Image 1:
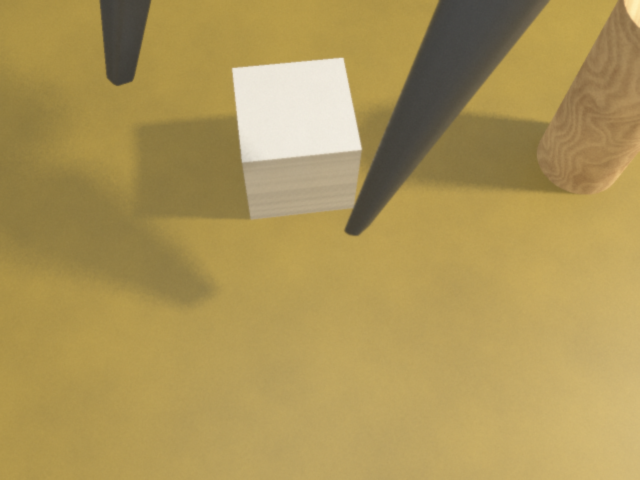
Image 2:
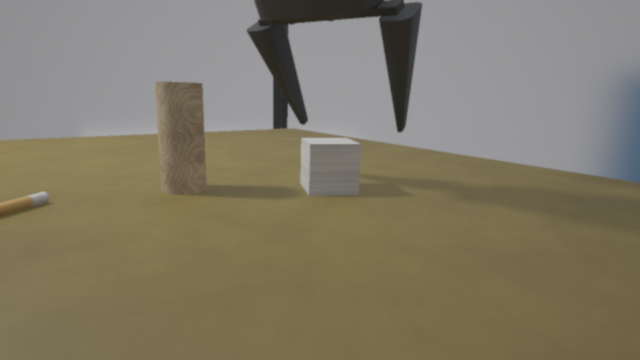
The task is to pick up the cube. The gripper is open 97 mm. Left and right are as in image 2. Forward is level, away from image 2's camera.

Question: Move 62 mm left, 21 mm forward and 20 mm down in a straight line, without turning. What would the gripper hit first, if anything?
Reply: The cube
